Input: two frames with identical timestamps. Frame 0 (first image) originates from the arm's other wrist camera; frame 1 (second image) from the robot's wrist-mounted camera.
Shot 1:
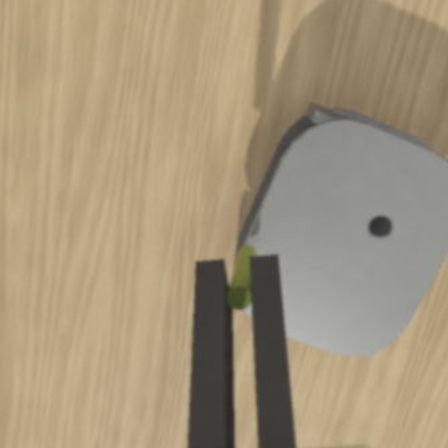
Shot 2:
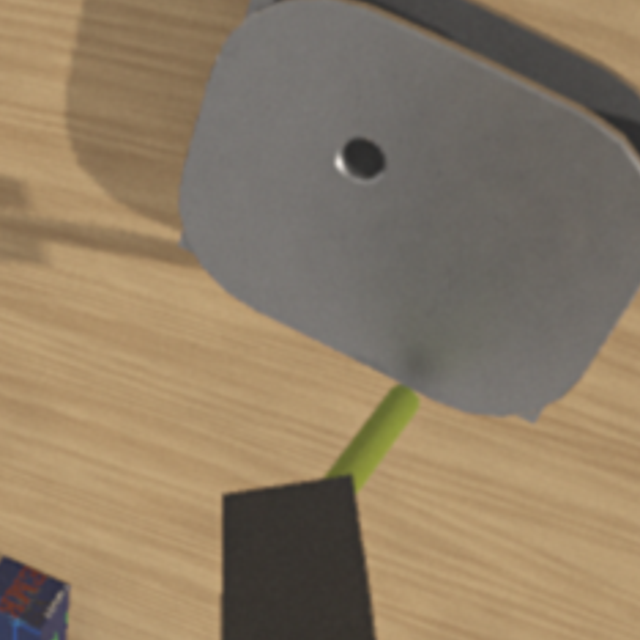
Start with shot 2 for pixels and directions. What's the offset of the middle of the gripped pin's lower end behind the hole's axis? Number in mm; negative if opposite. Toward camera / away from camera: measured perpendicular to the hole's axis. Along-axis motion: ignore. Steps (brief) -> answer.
Shot 2: leading end at (404, 399), hole at (361, 160)
Shot 1: leading end at (247, 254), hole at (380, 227)
Let g be the gap along the axis, d the offset away from shot 2's camera, and s the offset to the right in shot 2
s ≈ 21.9 mm
In shot 2 it looks 24.5 mm out along the axis: 0.51 g + 0.85 d - 0.12 s = 24.5
In shot 1 it looks -10.8 mm out along the axis: 0.39 g - 0.78 d + 0.49 s = -10.8
Solving: g = 3.9 mm, d = 29.6 mm
=> 29.6

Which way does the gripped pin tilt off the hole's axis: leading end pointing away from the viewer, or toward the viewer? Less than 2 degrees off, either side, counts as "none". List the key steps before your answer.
Leading end at (404, 399)
10 mm back along its center line: (374, 439)
If it were straight, that would be at (384, 439)
The difference has a component of 5.0 px away from the viewer
At about 5.22 px/mm, that's 5.0 / 5.22 = 1.0 mm
Its rear end leans asin(1.0 / 10) = 6° that way, so its leading end points toward the viewer
=> toward

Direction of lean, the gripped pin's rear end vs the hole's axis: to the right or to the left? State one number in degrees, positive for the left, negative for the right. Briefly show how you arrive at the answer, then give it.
Leading end at (404, 399)
10 mm back along its center line: (374, 439)
If it were straight, that would be at (384, 439)
The difference has a component of 8.6 px to the left
At about 7.02 px/mm, that's 8.6 / 7.02 = 1.2 mm
Its rear end leans asin(1.2 / 10) = 7° that way, so its leading end points to the right
=> 7
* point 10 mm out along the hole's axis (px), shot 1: (388, 240)
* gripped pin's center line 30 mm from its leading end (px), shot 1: (241, 285)
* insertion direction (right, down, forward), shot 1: [0.01, -0.33, 0.94]
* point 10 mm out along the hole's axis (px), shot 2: (338, 192)
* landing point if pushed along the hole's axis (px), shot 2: (411, 384)
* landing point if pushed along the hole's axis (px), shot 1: (247, 249)
